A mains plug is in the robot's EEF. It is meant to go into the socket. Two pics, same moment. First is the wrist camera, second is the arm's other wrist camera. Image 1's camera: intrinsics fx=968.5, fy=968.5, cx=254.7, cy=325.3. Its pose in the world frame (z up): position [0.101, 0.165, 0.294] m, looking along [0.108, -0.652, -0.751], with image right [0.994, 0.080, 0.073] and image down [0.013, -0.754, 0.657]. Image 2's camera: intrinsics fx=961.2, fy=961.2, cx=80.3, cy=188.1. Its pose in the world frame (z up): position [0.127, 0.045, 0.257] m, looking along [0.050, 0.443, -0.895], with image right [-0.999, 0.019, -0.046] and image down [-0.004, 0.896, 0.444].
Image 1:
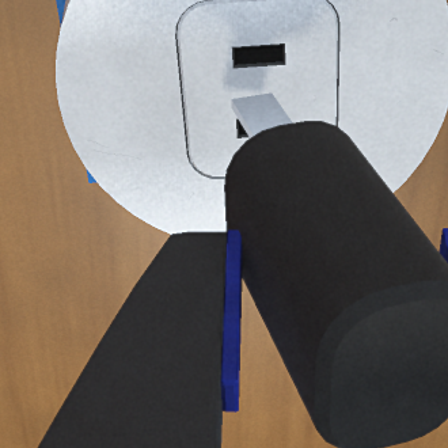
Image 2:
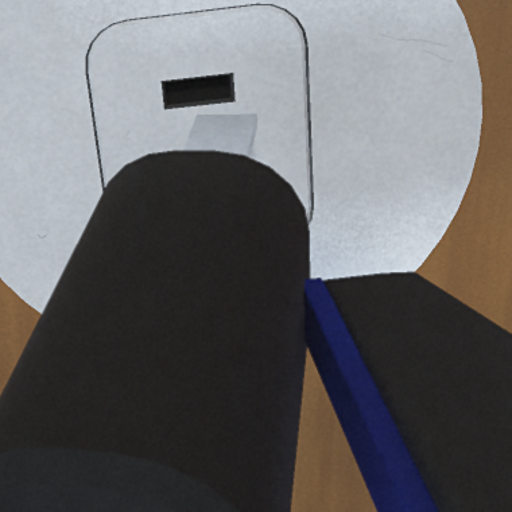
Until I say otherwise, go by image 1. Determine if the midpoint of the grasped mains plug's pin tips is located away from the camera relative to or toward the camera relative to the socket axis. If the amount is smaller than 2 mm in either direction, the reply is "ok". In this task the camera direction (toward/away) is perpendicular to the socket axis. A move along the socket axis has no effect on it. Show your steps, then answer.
Image 1: tip at x=251, y=137, socket at x=260, y=92
Image 2: tip at x=230, y=172, socket at x=202, y=140
Let g be the gap along the axis, d the offset away from image 1's camera, and s the offset to the right in image 1
s ≈ -2.4 mm
In image 1 it looks 6.4 mm out along the axis: 0.47 g + 0.88 d + 0.01 s = 6.4
In image 2 it looks 3.9 mm out along the axis: 0.4 g - 0.91 d + 0.02 s = 3.9
Solving: g = 12.0 mm, d = 0.9 mm
=> ok
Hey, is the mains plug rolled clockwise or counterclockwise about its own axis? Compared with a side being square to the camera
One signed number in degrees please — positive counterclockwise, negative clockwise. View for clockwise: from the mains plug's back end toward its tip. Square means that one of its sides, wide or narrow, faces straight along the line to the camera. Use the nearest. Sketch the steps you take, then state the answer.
Across its tip, its midline runs from x=232, y=140 to x=271, y=134
Square to the camera, that would run from x=234, y=148 to x=269, y=126
So it's rolled about 27° clockwise
=> -27
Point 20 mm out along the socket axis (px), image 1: x=270, y=157
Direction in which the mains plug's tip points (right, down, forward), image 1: [-0.29, -0.61, 0.74]
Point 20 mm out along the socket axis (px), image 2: x=216, y=218
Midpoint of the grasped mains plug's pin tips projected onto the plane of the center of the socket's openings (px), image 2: x=220, y=129
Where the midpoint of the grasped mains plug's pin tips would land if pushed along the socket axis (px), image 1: x=246, y=99
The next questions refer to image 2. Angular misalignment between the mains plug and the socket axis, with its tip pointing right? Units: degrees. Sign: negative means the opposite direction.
13
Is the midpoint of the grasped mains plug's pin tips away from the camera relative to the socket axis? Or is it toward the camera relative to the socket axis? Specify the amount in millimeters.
Toward, 0.9 mm
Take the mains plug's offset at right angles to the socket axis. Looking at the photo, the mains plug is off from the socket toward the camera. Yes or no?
Yes
